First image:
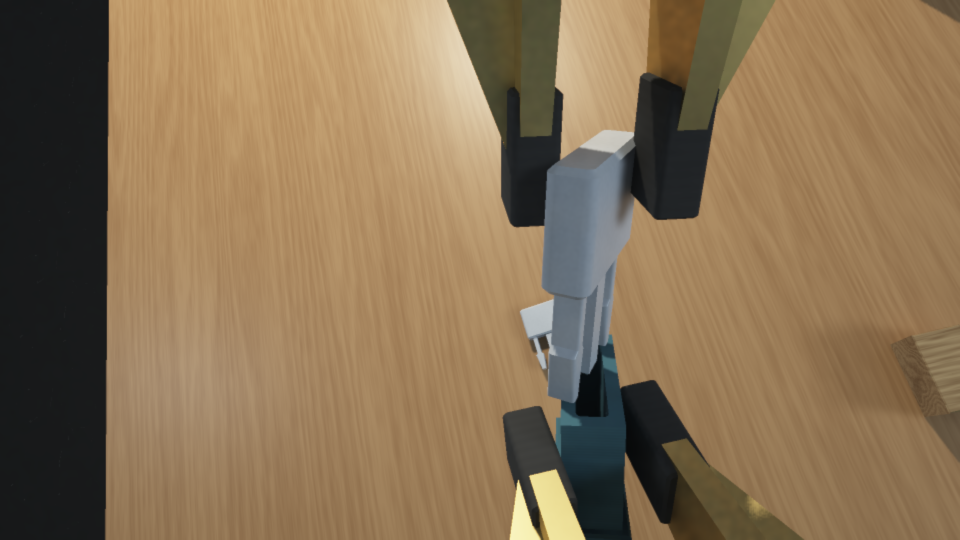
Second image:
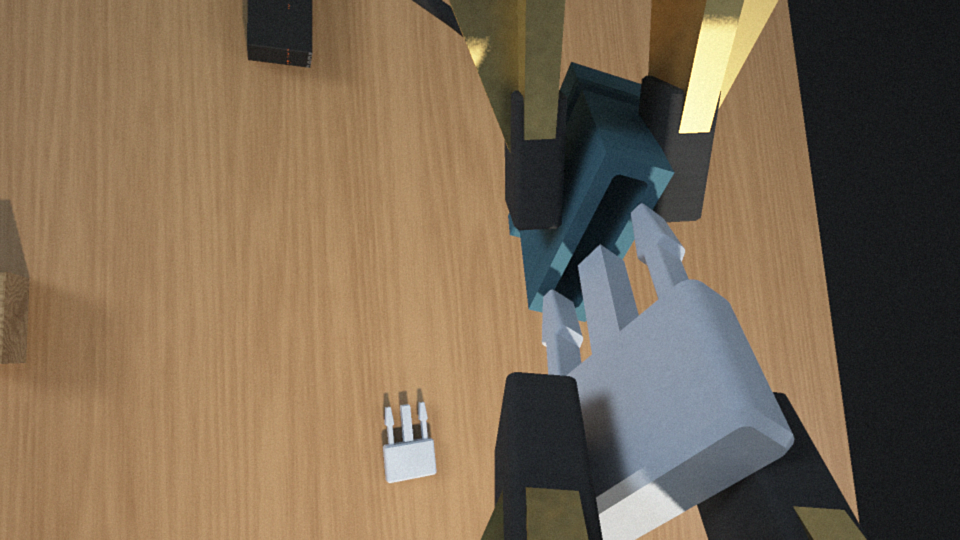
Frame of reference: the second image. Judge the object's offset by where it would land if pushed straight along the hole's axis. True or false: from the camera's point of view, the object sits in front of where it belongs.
False
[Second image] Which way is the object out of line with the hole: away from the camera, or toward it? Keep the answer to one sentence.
It is out of line away from the camera.
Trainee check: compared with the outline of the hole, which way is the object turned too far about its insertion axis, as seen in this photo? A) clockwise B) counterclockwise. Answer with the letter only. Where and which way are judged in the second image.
A
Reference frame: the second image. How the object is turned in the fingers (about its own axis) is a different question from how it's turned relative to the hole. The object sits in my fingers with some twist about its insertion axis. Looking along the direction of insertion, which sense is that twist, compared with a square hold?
Clockwise
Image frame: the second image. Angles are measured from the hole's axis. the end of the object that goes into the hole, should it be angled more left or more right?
left
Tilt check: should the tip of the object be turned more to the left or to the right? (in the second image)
left
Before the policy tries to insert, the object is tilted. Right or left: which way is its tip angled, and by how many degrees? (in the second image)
Right, 2.1 degrees
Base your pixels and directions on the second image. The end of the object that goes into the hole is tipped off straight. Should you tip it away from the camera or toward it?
toward
